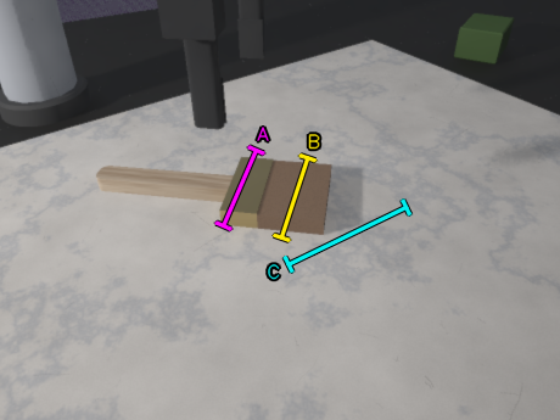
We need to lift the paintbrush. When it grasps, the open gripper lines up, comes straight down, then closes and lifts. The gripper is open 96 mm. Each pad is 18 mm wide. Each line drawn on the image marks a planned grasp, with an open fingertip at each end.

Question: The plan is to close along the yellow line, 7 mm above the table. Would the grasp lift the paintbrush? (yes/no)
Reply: yes
